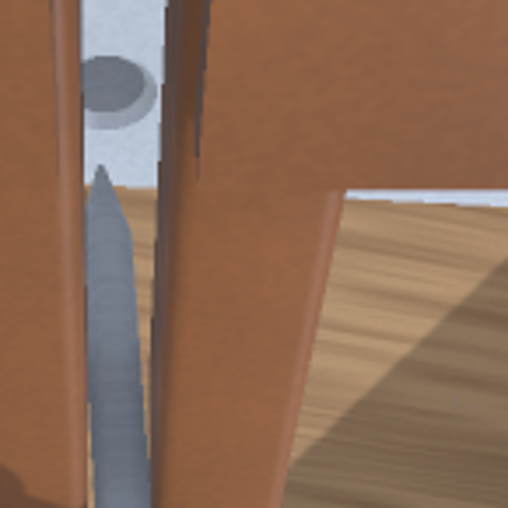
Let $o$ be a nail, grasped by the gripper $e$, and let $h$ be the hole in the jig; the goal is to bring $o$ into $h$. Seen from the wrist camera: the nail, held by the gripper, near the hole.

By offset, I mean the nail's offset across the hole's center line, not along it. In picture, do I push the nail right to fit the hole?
Yes

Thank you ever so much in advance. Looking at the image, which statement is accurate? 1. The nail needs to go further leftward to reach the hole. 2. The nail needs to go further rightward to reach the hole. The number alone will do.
2

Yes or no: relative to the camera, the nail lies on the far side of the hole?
Yes

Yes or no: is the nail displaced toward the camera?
No

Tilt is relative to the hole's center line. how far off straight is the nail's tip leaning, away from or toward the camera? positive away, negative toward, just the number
-12°
